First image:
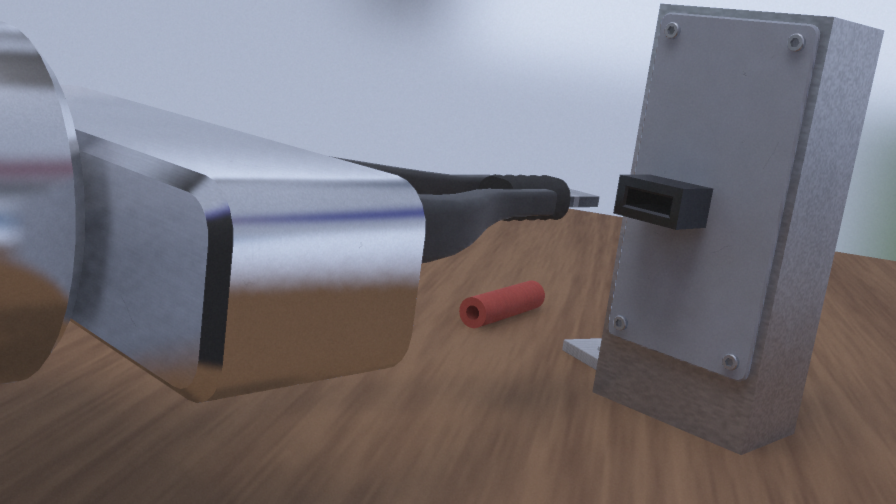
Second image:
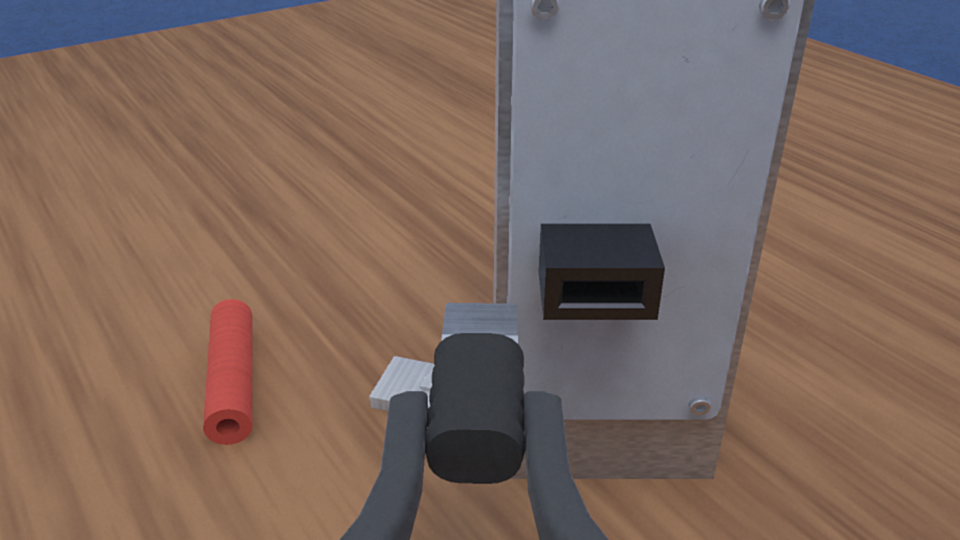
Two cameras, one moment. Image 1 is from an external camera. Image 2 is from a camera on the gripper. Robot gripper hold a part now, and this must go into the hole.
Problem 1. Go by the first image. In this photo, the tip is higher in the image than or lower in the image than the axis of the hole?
higher

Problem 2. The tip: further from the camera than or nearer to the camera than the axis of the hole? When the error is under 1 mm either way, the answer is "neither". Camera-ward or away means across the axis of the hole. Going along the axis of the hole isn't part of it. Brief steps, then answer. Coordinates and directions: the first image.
The first image: tip at (582, 197), hole at (647, 201)
The second image: tip at (481, 310), hole at (602, 294)
Let g be the gap along the axis, d the offset away from the first image's camera, and s the offset downward in the first image
s ≈ -1.9 mm
In the first image it looks 20.0 mm out along the axis: 0.55 g + 0.83 d = 20.0
In the second image it looks -23.7 mm across the axis (right is positive): -1.0 d - 0.02 s = -23.7
Solving: g = 0.5 mm, d = 23.7 mm
Answer: further

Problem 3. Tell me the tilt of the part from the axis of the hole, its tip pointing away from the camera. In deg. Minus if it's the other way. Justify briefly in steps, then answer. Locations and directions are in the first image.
Tip at (582, 197)
10 mm back along its center line: (562, 197)
If it were straight, that would be at (562, 197)
The difference has a component of 0.7 px further from the camera
At about 2.56 px/mm, that's 0.7 / 2.56 = 0.3 mm
Its rear end leans asin(0.3 / 10) = 2° that way, so its tip points nearer to the camera
Answer: -2
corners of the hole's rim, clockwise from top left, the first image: (627, 188), (670, 198), (667, 215), (624, 204)
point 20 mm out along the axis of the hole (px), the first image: (607, 202)
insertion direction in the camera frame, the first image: [0.71, -0.06, 0.70]
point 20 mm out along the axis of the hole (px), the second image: (616, 359)
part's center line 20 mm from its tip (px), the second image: (478, 376)
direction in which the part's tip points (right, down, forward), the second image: [0.03, -0.55, 0.84]
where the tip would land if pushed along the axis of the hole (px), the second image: (481, 309)
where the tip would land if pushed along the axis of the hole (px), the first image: (583, 197)
